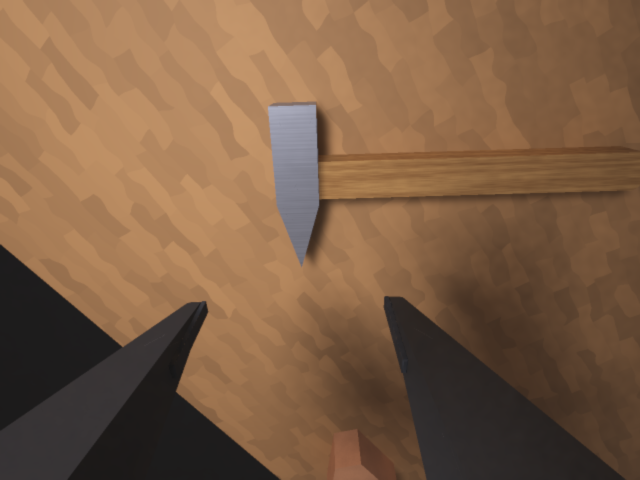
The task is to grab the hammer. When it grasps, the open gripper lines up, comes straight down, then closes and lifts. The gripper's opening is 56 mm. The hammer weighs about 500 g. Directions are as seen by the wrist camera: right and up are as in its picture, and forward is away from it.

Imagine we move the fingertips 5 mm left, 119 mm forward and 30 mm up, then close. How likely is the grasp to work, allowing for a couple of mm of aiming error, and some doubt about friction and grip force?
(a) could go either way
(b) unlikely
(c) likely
a

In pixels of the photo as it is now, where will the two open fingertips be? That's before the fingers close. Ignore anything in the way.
[258, 225] and [343, 223]
